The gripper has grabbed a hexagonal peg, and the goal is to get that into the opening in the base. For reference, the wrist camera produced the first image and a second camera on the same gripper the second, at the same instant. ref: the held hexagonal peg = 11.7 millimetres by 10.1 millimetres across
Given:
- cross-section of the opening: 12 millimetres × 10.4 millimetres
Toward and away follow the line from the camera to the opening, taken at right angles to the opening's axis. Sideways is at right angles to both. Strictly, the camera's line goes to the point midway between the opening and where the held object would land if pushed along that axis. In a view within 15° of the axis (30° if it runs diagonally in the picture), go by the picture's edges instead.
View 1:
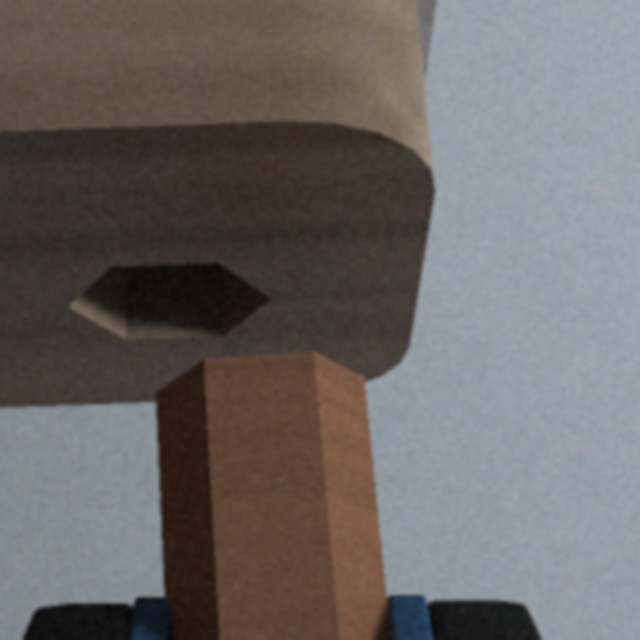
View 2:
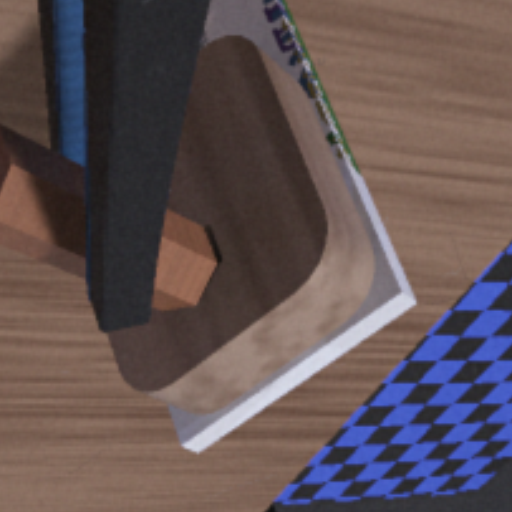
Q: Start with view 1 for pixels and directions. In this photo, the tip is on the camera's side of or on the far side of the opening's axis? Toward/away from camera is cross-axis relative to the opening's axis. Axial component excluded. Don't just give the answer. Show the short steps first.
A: View 1: tip at (259, 385), opening at (170, 302)
View 2: tip at (182, 269), opening at (187, 264)
Let g be the gap along the axis, d the offset away from view 1's camera, and s the offset to the right in view 1
s ≈ 5.0 mm
In view 1 it looks 4.6 mm out along the axis: 0.91 g + 0.41 d - 0.01 s = 4.6
In view 2 it looks 0.9 mm across the axis (down is positive): 0.85 d + 0.53 s = 0.9
Solving: g = 6.0 mm, d = -2.1 mm
So: Camera's side
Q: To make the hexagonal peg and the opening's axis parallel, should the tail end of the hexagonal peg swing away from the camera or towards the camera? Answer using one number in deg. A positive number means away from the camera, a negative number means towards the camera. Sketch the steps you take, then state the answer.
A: If it were straight, the hexagonal peg would be seen about 68° from end-on
It's seen about 72° from end-on
Its tail end leans 72 - 68 = 4° away from the camera, so its tip points towards the camera
So: -4
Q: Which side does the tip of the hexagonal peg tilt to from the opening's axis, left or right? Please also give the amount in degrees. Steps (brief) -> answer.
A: Tip at (259, 385)
10 mm back along its center line: (273, 566)
If it were straight, that would be at (266, 563)
The difference has a component of 6.4 px right
At about 18.93 px/mm, that's 6.4 / 18.93 = 0.3 mm
Its tail end leans asin(0.3 / 10) = 2° that way, so its tip points left
So: 2 degrees left
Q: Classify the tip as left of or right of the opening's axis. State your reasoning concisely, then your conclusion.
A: Tip at (259, 385), opening at (170, 302)
Gap along the axis ≈ 6.1 mm
Pushed straight in, it lands at (256, 285)
Its miss has a component of 86.4 px right
Scale that way ≈ 17.27 px/mm
Offset = 86.4 / 17.27 = 5.0 mm
So: Right
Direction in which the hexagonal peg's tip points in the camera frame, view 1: [-0.06, -0.89, 0.45]
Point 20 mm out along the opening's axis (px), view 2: (93, 208)
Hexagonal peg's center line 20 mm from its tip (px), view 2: (76, 221)
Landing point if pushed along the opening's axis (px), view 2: (209, 285)
